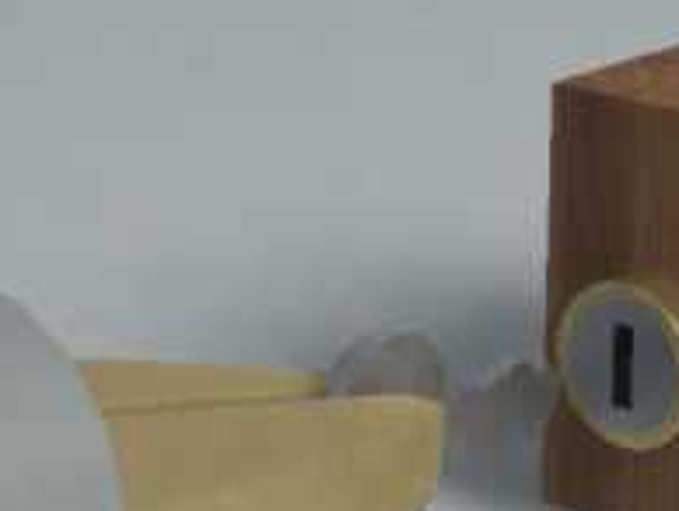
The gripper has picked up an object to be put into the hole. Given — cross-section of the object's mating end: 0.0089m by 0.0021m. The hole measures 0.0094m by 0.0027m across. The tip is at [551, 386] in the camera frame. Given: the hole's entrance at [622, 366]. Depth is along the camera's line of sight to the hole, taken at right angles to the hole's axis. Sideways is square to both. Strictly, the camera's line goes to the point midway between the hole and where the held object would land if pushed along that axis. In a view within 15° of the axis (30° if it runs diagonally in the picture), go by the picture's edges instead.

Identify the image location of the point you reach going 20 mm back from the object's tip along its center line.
[457, 415]
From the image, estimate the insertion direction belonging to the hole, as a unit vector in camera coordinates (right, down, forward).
[0.64, -0.06, 0.77]
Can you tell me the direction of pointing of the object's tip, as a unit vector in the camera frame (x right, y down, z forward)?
[0.53, 0.05, 0.85]
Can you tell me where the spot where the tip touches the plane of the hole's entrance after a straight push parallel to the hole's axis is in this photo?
[612, 361]
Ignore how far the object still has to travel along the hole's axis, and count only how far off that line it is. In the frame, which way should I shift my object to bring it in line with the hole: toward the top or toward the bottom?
bottom
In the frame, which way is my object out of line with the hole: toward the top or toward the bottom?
top
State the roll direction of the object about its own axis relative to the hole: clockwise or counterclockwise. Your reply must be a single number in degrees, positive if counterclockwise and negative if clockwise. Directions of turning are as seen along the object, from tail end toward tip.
+1
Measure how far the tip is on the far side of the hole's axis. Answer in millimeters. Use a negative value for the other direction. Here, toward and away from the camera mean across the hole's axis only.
+1
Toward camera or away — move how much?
1 mm toward the camera.
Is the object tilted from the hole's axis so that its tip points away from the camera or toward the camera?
Away
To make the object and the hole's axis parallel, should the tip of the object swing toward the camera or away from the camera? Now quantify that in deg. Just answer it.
Toward, 10°
